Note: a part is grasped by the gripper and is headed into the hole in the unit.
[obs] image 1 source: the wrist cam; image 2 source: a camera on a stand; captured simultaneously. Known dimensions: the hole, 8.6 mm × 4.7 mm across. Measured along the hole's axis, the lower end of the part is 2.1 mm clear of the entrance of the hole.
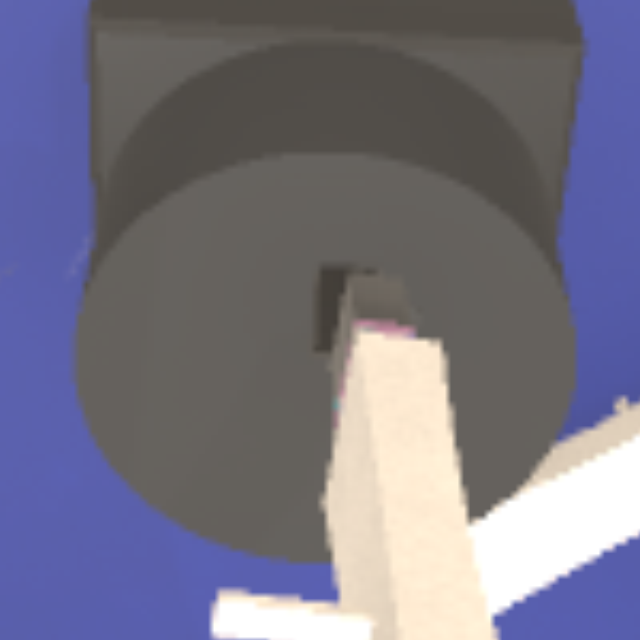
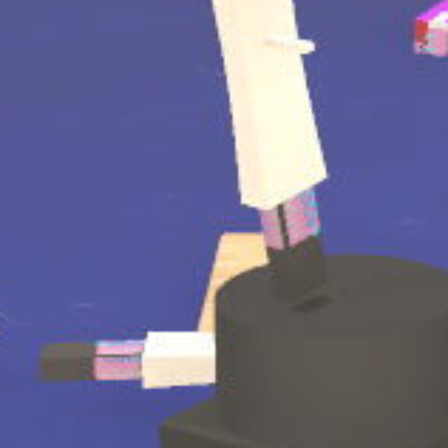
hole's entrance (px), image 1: x=345, y=313
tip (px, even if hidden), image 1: x=366, y=320
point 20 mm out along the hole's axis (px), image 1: x=347, y=462
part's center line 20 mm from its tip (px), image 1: x=382, y=431
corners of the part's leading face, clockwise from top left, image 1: x=349, y=272, x=400, y=279, x=383, y=368, x=332, y=361
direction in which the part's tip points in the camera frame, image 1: [-0.10, -0.43, 0.90]
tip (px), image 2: x=301, y=290
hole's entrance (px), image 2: x=312, y=302
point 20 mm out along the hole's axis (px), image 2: x=310, y=189
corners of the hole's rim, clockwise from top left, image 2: x=284, y=307, x=316, y=293, x=338, y=298, x=306, y=312
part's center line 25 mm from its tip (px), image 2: x=279, y=156
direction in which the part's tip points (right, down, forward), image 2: [0.08, 0.93, 0.35]
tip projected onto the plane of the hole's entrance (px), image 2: x=301, y=302
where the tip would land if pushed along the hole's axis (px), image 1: x=365, y=306

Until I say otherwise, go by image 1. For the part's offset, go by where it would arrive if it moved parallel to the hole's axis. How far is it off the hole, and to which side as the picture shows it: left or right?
2 mm to the right

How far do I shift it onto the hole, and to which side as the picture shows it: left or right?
2 mm to the left

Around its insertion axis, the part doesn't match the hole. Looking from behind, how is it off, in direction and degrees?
Clockwise by 7.1°

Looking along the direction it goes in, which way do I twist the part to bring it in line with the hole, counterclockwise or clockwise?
Twist it 7.1° counterclockwise.

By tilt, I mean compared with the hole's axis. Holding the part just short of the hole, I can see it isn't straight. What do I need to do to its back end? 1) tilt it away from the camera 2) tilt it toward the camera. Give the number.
1

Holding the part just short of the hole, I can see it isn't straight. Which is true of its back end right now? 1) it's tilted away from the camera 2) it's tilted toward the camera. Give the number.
2
